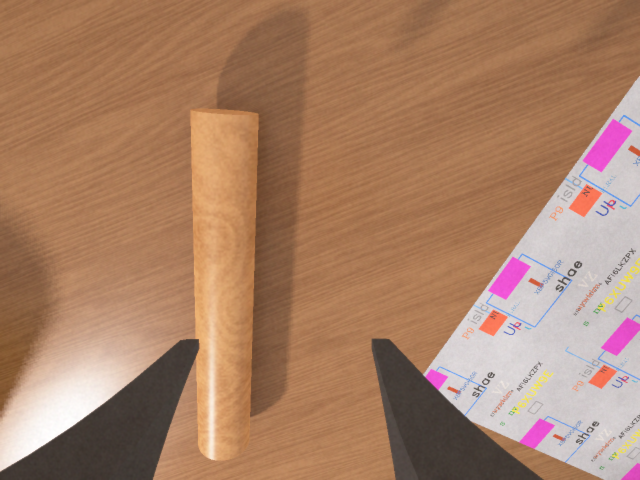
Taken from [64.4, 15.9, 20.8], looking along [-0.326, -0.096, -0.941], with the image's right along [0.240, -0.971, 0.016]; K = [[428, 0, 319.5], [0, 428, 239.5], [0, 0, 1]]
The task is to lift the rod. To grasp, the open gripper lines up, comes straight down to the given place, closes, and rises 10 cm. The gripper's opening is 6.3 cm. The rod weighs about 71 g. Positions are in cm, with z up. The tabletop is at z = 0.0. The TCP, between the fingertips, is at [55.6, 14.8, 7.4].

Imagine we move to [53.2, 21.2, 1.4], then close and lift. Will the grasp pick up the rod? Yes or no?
No

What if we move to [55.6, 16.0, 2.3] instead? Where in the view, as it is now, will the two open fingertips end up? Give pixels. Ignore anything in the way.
[201, 278] and [334, 277]

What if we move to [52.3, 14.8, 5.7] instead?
[197, 385] and [345, 384]

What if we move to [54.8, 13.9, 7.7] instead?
[219, 370] and [391, 369]

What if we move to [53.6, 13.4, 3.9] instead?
[242, 343] and [379, 342]

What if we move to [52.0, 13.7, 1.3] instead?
[239, 339] and [358, 338]

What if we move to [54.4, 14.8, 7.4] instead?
[194, 369] and [362, 368]

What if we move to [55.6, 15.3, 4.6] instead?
[205, 304] and [353, 303]

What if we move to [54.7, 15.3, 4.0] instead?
[204, 315] and [346, 314]
